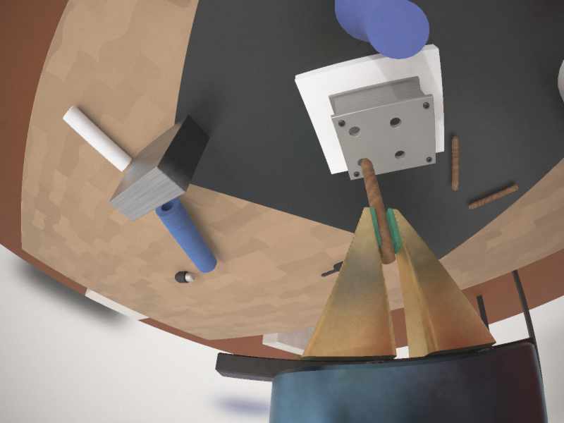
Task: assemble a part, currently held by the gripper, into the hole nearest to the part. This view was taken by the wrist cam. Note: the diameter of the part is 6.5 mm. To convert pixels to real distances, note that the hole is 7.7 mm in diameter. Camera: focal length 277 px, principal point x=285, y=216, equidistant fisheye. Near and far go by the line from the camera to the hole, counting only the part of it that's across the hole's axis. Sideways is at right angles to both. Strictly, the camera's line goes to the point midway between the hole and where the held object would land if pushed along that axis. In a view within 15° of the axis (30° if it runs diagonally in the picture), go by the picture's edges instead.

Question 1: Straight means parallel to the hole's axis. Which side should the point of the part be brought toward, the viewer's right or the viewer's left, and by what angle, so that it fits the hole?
The viewer's right, 2°

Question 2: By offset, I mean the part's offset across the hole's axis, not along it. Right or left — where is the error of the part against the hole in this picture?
Right

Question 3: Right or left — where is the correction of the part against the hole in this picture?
Left

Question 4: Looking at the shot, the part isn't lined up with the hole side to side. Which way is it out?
Right

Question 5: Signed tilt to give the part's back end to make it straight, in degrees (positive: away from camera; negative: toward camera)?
+3°
